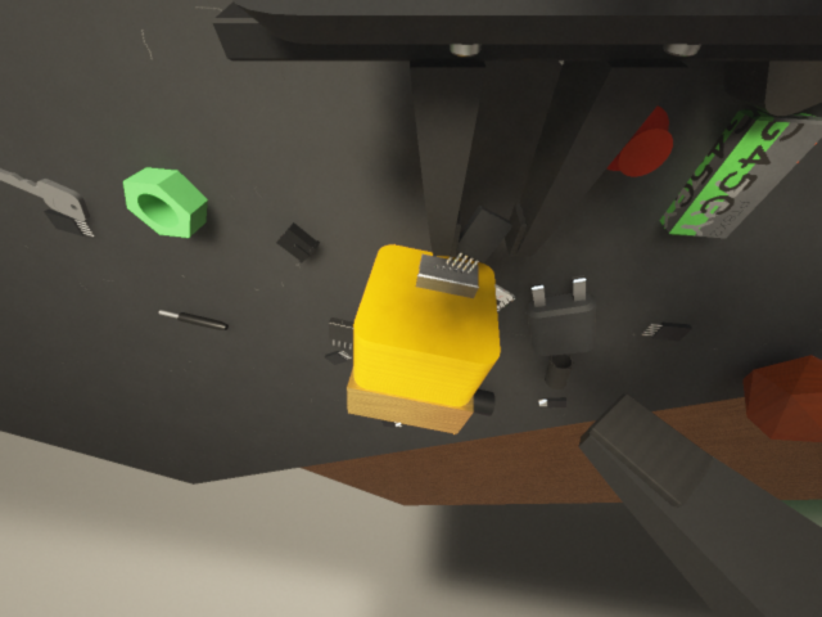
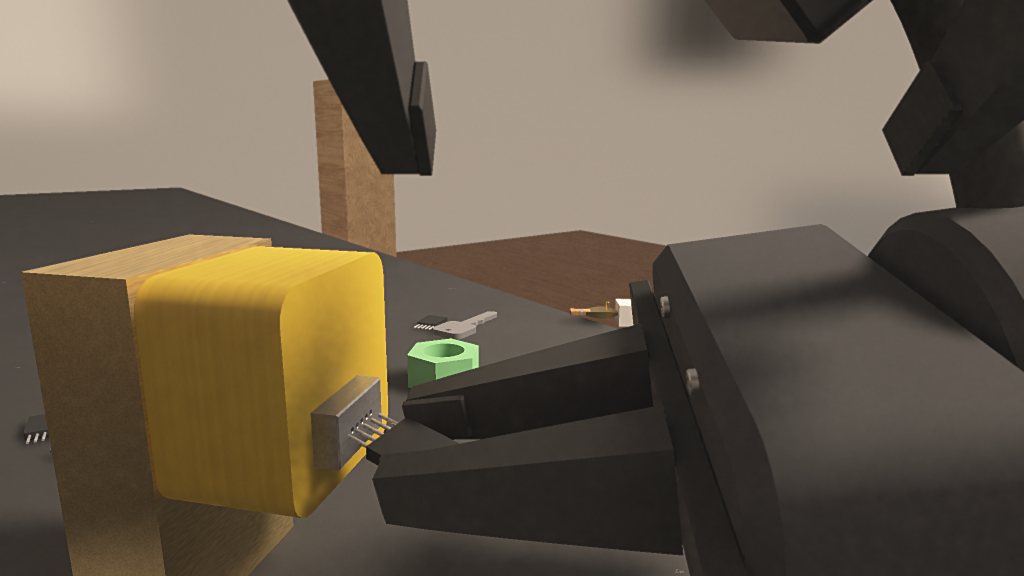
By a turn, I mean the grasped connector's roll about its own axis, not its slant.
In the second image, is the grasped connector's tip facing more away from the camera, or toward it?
Away
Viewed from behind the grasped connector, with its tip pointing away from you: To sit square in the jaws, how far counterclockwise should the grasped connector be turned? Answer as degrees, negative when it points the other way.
-4
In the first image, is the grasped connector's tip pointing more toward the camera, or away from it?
Away
